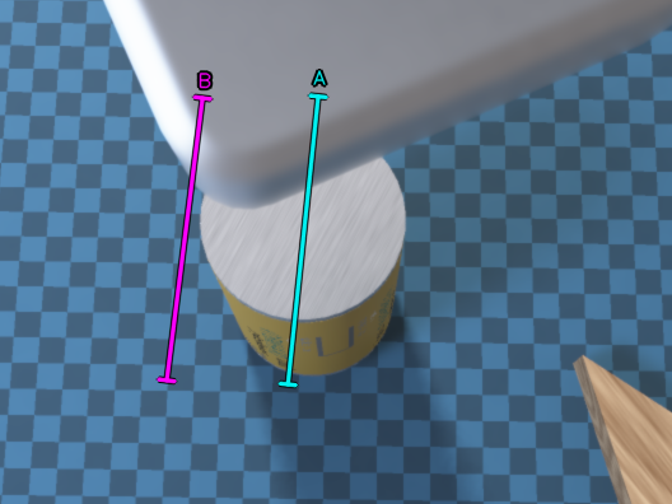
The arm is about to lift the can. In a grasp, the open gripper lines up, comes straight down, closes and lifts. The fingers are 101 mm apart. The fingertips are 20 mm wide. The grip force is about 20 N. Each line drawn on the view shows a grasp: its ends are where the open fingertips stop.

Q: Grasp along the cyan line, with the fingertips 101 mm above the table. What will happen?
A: It's held firmly, and lifts cleanly.
